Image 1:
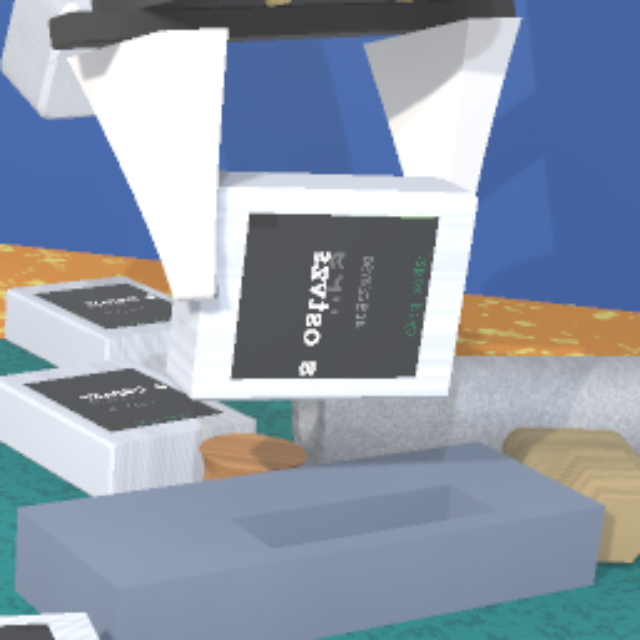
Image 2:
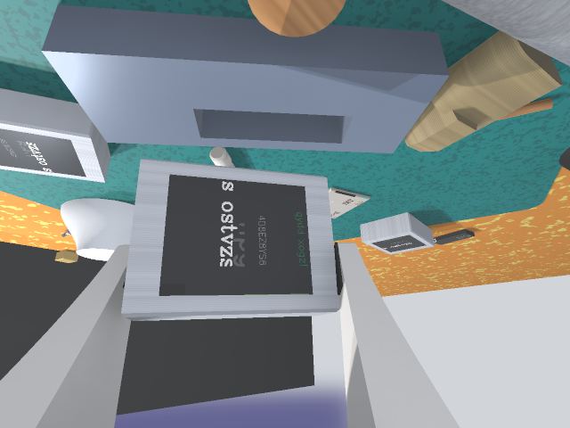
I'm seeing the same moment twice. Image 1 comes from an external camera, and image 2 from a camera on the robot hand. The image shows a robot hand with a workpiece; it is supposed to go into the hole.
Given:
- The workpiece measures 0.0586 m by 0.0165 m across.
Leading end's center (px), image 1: (306, 388)
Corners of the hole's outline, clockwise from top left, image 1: (228, 518), (451, 484), (500, 511), (272, 548)
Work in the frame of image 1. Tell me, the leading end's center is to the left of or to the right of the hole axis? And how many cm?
Left, 1.54 cm
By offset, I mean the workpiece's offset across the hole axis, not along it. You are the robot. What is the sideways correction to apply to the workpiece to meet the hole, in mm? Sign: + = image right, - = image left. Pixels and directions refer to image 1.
+15.4 mm
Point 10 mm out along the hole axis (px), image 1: (371, 472)
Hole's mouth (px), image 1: (366, 515)
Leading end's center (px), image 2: (237, 178)
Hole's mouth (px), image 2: (273, 127)
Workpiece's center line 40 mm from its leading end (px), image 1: (330, 204)
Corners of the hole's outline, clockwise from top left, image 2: (193, 108), (353, 116), (341, 143), (200, 137)
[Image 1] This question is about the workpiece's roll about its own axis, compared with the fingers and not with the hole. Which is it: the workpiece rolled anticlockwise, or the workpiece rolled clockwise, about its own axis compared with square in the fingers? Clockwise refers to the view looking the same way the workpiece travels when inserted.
Clockwise
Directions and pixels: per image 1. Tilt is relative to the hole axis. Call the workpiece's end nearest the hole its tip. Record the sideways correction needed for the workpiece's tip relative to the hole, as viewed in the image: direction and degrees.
Right, 2°
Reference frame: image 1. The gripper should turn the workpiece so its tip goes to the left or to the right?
So the tip goes to the right.
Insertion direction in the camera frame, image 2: [-0.01, -0.93, 0.37]
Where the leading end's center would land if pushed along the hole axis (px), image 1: (295, 509)
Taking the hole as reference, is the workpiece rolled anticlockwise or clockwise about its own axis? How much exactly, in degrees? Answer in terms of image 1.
Clockwise, 11°
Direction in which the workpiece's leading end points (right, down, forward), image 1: [-0.09, 0.93, 0.35]
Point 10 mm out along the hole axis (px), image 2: (273, 149)
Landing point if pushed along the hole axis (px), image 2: (240, 111)
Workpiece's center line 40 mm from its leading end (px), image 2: (236, 299)
